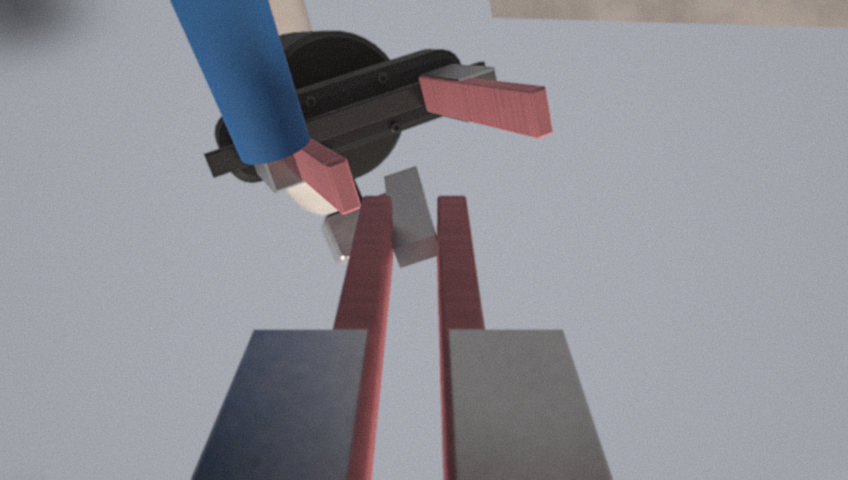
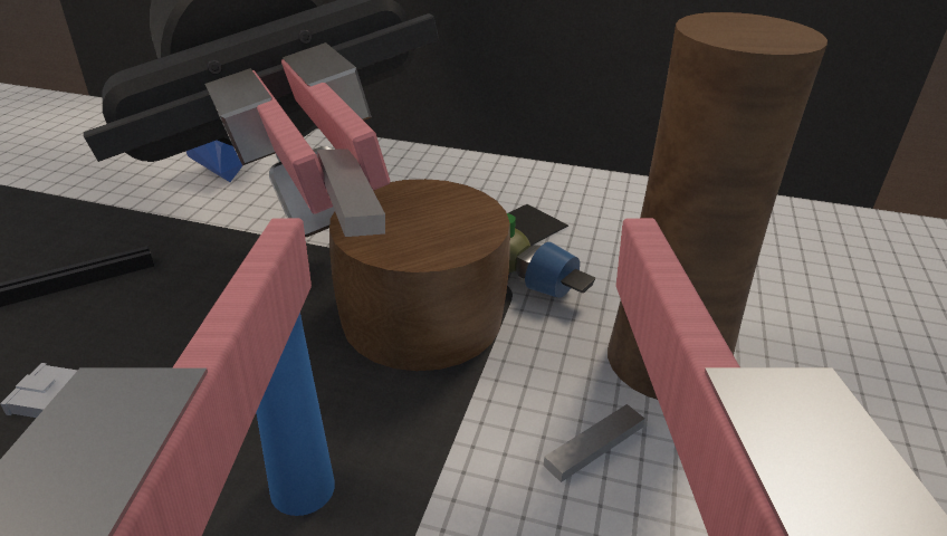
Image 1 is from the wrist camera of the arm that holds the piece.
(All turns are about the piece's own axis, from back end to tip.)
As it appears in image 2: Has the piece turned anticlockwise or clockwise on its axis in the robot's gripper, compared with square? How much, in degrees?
clockwise, 18 degrees
